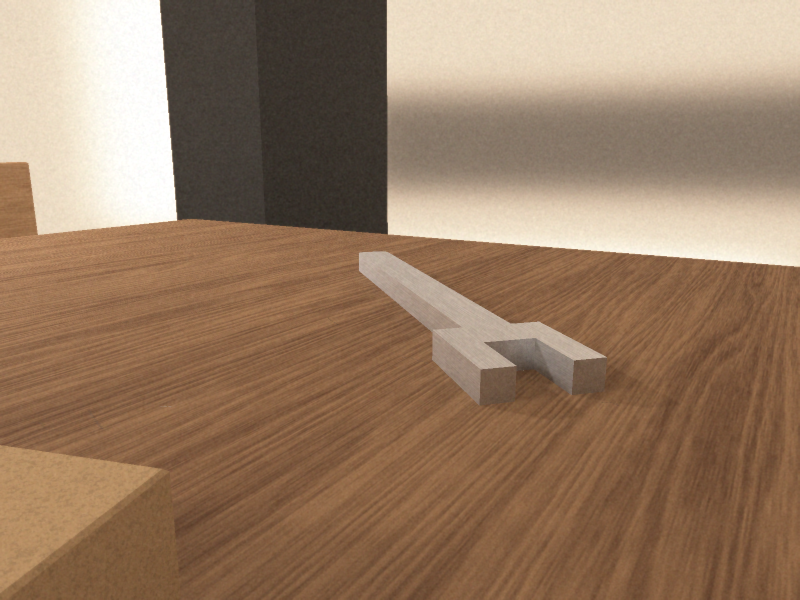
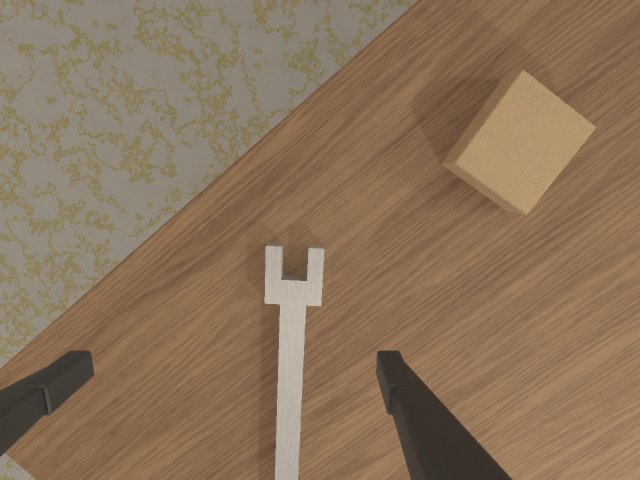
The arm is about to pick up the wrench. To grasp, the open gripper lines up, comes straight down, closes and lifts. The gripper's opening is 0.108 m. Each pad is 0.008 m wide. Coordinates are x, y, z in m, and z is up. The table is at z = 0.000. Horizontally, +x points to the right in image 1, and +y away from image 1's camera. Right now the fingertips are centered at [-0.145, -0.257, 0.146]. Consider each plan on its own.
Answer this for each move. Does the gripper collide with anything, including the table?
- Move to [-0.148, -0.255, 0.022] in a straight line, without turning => No.
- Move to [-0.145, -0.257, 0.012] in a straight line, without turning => No.
